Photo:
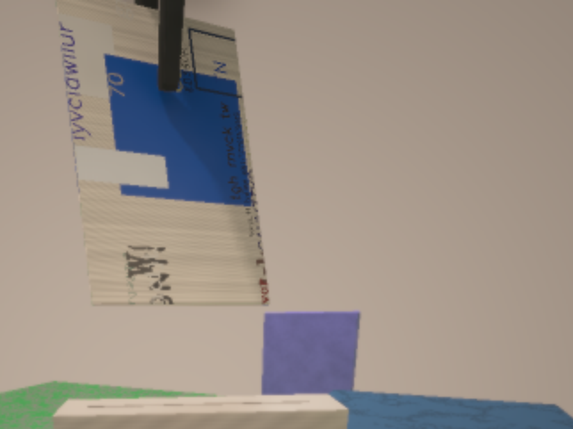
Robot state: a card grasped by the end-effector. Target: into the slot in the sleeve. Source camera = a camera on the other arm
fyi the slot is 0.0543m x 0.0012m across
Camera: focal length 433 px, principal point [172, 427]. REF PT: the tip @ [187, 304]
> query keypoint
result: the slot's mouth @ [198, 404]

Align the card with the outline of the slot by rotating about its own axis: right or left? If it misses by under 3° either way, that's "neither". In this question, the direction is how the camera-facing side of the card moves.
left
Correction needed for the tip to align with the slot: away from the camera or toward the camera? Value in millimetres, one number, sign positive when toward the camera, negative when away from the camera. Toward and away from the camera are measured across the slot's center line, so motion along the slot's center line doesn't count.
23.9
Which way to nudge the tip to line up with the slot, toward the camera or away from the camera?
toward
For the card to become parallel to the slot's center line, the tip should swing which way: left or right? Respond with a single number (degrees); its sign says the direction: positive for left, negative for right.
6
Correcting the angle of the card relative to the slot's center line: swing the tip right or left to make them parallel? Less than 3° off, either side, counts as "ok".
left
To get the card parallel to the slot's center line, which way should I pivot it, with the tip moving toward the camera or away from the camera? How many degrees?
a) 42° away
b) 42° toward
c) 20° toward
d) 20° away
d
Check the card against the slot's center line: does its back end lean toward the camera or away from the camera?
away
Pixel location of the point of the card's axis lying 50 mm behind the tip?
[166, 131]
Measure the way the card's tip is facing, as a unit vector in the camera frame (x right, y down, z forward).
[0.12, 0.99, -0.03]
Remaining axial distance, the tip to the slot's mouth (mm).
22.4 mm
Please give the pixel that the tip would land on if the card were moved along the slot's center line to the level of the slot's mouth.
[188, 383]
